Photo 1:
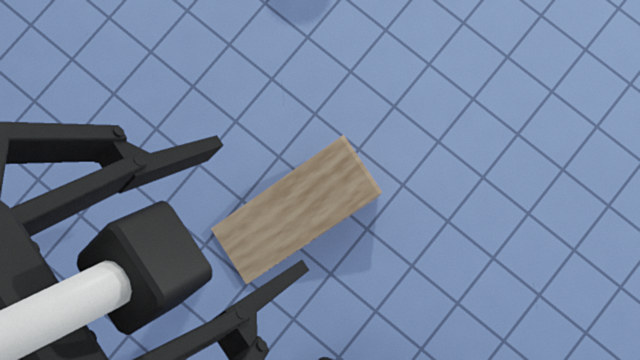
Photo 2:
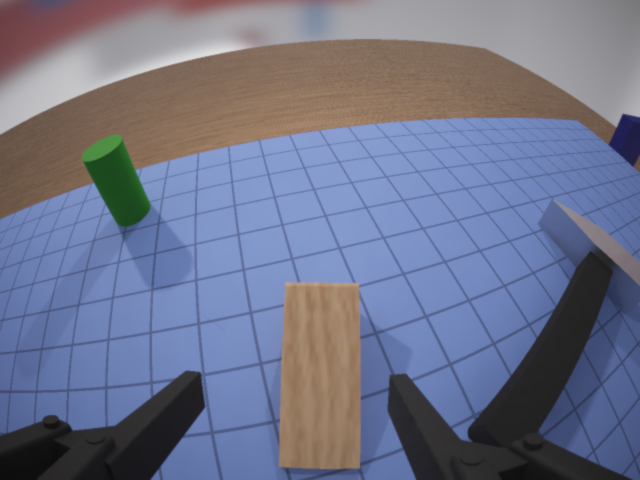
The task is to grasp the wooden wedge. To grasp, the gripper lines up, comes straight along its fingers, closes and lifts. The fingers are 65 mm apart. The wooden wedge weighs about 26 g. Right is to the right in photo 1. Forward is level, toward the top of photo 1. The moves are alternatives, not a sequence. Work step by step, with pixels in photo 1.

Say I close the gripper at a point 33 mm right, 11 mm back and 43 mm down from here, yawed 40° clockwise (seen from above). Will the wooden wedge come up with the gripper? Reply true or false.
Open fingertips: (316, 297) and (327, 175)
Their height above the table: -2 mm
Way in: a finger hits the wooden wedge at (298, 167).
Answer: false

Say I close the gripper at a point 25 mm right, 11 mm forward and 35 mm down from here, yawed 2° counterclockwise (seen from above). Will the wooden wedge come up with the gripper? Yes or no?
Open fingertips: (270, 144) and (344, 243)
Their height above the table: 6 mm
Way in: clear.
The fingers overlap it by 16 mm from their tips.
Width at the pads: 34 mm
Once gripped, the pads press on it head-on.
Weight: about 26 g
Center of mass: (312, 200)
The pads can hold that.
Answer: Yes

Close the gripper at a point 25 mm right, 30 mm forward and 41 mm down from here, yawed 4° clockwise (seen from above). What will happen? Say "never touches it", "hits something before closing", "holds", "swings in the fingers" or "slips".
Open fingertips: (277, 108) and (339, 211)
Their height above the table: 0 mm
Way in: a finger hits the wooden wedge at (304, 231).
Answer: hits something before closing
